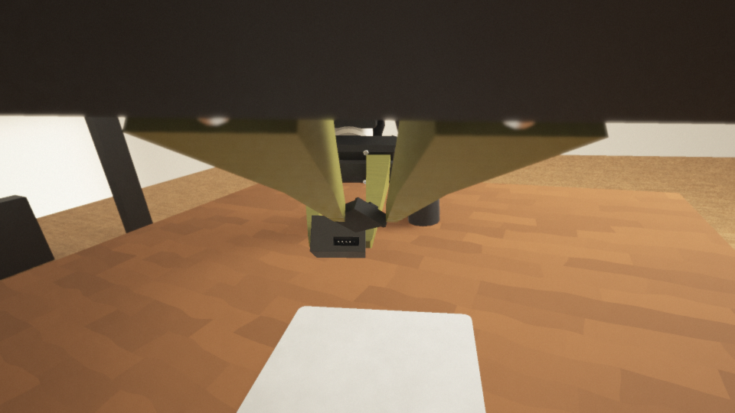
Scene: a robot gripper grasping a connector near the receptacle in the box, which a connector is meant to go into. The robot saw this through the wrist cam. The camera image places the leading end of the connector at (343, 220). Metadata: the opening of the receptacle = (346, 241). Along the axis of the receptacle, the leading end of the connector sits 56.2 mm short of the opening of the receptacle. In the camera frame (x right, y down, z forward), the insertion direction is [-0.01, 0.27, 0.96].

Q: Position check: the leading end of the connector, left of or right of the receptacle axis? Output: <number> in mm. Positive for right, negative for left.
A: 1.9
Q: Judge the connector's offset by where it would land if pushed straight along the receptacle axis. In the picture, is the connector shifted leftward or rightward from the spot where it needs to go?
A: It's shifted rightward.
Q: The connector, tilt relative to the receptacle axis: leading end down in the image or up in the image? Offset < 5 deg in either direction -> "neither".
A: neither
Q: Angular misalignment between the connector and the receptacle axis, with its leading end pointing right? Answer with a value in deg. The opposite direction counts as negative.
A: -34
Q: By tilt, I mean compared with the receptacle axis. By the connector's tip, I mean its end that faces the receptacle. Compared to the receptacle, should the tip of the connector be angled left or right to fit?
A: Right.
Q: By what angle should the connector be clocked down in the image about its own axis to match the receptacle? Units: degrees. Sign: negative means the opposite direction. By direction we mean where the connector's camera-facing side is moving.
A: 19
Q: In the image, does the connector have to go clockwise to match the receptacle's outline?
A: No.
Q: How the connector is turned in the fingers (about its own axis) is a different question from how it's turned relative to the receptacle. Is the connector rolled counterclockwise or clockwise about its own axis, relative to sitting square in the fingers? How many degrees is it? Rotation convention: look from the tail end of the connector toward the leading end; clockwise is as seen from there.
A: Clockwise, 20 deg
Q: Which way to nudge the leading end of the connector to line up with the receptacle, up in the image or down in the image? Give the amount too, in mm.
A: Up, 0.2 mm
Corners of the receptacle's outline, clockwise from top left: (333, 236), (359, 236), (358, 245), (333, 245)
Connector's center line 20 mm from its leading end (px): (368, 213)
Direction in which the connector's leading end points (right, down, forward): [-0.57, 0.19, 0.80]
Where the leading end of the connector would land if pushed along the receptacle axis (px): (349, 241)
